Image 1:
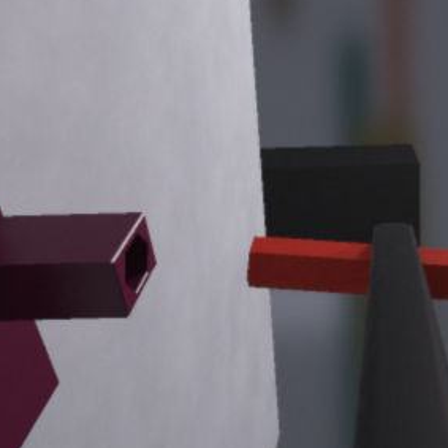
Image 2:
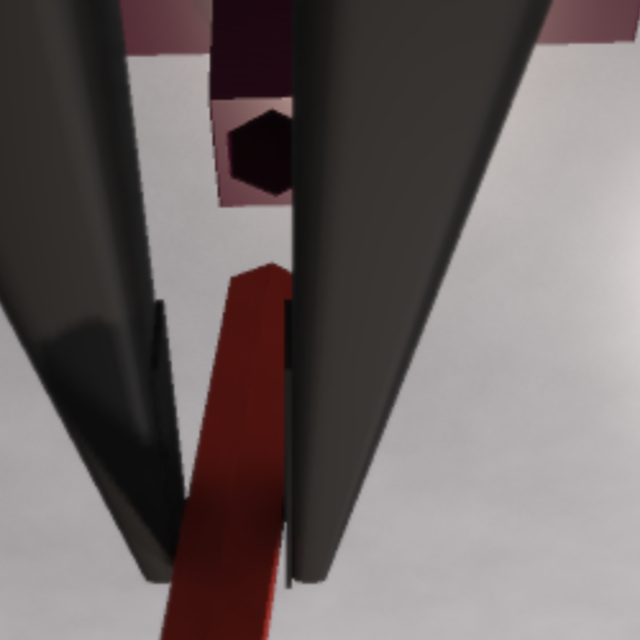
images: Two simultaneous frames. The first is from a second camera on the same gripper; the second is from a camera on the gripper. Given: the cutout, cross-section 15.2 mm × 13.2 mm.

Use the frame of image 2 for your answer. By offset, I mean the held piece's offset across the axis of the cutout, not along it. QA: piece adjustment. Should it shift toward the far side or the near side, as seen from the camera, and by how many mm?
Far side, 0.8 mm
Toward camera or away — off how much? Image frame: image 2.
0.8 mm toward the camera.
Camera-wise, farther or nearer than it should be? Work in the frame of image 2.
Nearer
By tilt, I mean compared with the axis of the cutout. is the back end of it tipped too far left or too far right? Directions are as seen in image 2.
left
